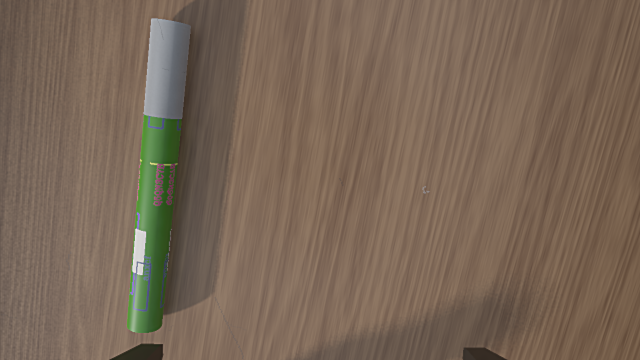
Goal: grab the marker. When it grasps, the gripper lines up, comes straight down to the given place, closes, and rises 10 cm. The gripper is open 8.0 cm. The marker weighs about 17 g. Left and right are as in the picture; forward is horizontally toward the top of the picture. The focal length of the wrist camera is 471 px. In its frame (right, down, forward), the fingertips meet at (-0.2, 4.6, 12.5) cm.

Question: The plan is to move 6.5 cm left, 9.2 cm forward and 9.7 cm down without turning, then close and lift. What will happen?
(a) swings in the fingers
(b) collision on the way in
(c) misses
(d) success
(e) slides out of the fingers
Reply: d

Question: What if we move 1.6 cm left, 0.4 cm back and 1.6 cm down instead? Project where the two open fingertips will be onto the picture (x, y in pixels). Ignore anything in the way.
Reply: (128, 334) and (393, 337)

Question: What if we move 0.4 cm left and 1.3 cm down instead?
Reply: (164, 325) and (437, 329)

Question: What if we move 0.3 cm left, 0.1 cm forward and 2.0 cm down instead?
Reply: (174, 313) and (434, 316)

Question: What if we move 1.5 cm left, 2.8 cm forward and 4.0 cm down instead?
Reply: (152, 210) and (387, 213)

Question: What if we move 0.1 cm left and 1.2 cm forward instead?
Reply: (156, 307) and (462, 311)

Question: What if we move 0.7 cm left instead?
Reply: (137, 350) and (437, 354)
